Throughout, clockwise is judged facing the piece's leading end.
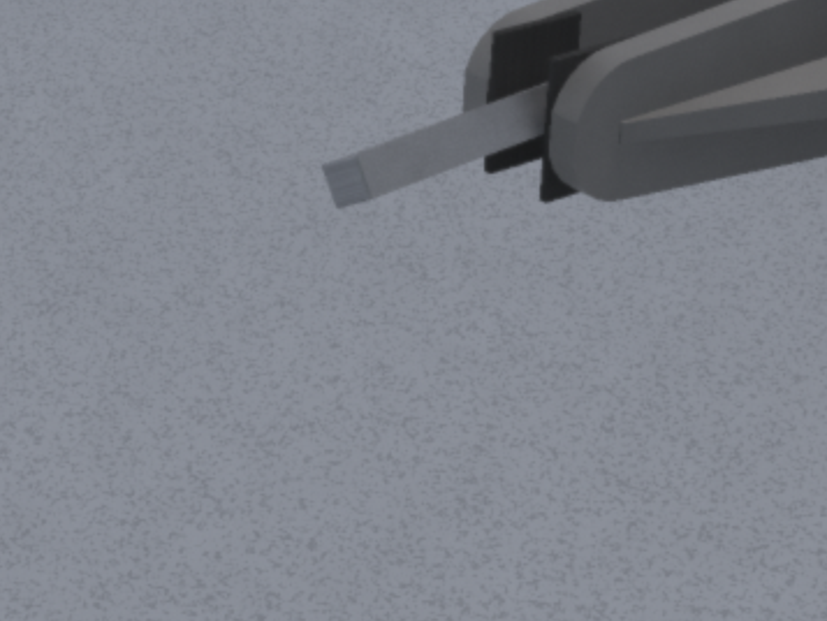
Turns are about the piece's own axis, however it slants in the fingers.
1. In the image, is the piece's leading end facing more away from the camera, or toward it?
toward
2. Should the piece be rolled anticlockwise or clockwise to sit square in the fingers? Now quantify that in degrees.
30° clockwise
